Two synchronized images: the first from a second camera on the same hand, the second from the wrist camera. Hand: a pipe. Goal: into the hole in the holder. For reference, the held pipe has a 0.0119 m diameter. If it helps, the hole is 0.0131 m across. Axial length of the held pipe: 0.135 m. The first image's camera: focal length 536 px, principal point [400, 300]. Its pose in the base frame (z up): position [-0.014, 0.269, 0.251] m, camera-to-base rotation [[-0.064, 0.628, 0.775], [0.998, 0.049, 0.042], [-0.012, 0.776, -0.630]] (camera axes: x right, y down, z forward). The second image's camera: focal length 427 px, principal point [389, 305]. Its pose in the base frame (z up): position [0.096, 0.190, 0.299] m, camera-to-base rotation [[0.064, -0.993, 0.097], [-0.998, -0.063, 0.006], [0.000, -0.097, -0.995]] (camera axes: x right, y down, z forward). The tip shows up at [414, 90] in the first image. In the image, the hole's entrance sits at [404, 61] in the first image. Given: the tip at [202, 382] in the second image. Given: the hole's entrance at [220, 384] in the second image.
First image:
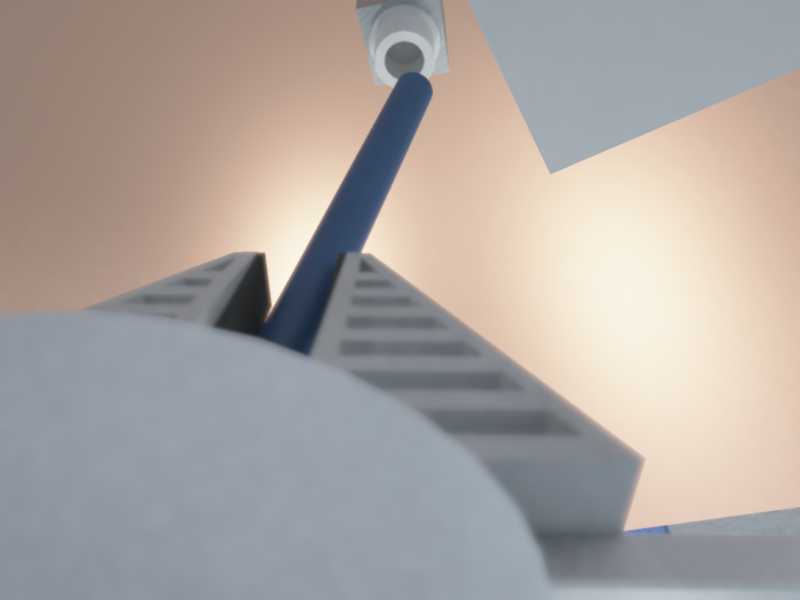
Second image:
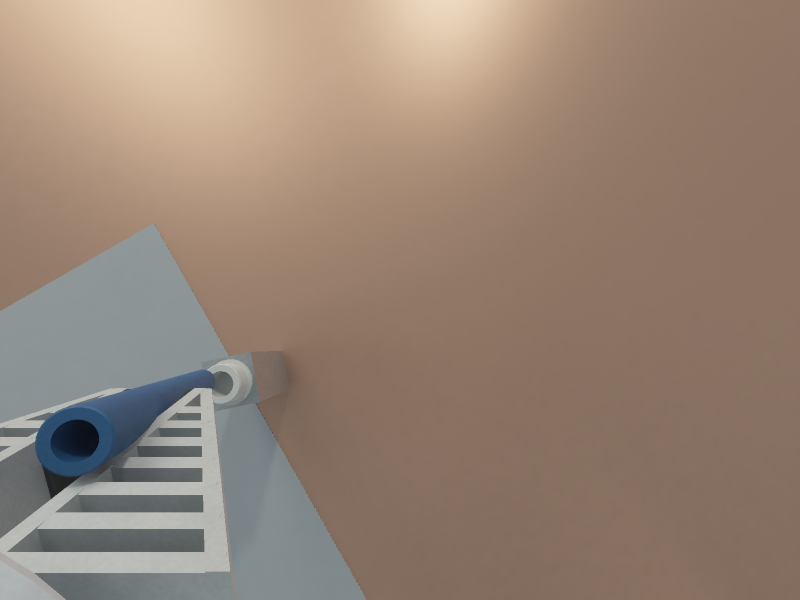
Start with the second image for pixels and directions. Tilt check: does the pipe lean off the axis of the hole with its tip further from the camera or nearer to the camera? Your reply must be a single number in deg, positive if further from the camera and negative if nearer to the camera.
+15
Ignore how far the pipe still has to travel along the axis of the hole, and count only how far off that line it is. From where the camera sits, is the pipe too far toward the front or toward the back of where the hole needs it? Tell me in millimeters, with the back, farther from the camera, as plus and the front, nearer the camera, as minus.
+2.7 mm
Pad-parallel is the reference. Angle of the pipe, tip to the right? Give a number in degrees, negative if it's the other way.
-15
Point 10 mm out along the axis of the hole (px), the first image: [404, 77]
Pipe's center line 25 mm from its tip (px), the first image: [391, 135]
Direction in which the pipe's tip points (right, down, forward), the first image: [0.27, -0.75, 0.60]
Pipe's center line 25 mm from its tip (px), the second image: [192, 386]
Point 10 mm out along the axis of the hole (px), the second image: [212, 386]
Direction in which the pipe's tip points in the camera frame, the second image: [-0.26, 0.10, 0.96]
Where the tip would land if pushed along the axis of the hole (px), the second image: [214, 379]
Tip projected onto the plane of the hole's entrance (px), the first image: [414, 67]
